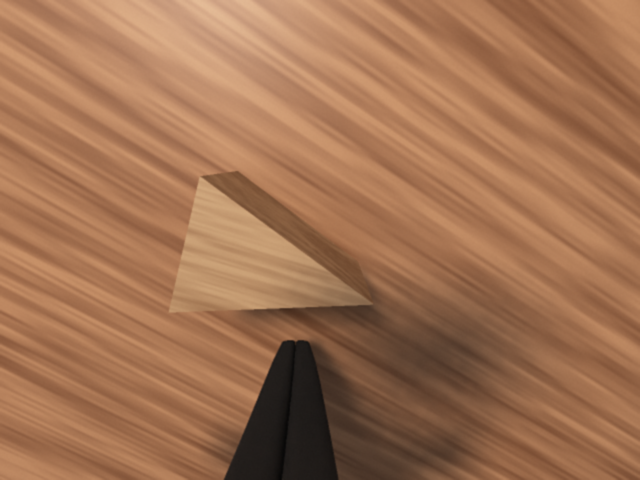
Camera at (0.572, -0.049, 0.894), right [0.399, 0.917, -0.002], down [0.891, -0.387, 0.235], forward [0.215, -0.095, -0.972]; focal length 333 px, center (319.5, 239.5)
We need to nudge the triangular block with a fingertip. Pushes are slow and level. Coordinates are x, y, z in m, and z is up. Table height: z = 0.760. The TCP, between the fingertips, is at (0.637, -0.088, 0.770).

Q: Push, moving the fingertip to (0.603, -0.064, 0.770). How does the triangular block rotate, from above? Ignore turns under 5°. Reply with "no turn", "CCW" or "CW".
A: CCW

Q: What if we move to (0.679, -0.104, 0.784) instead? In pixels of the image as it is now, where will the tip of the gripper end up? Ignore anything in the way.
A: (302, 462)

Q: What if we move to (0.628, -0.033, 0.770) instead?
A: (415, 277)
